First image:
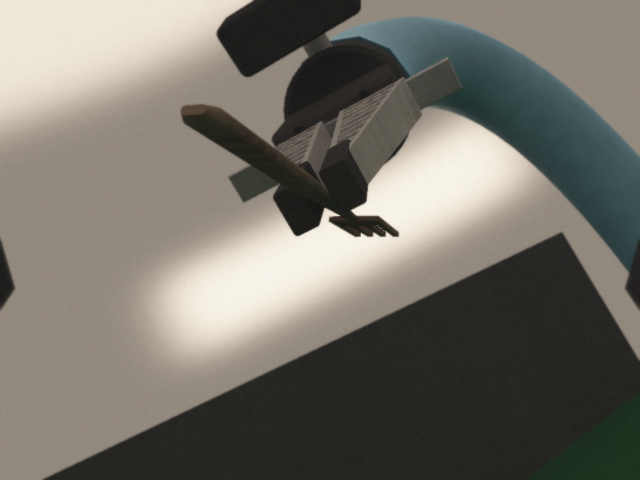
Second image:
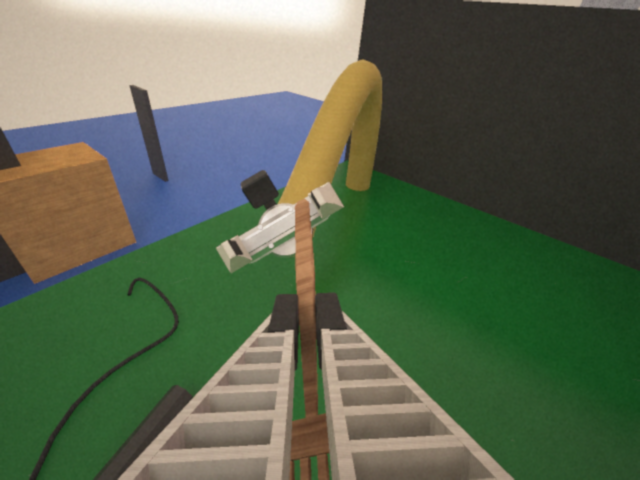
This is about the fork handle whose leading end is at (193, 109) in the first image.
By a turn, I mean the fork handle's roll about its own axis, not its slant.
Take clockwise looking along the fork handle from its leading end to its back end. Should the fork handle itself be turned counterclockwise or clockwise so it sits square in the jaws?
counterclockwise
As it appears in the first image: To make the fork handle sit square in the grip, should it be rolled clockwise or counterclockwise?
counterclockwise
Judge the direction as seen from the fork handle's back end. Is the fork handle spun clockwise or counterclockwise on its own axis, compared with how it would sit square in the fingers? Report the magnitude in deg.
25° counterclockwise
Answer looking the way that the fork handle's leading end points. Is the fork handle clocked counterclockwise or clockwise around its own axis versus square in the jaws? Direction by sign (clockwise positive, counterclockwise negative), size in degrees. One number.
-25
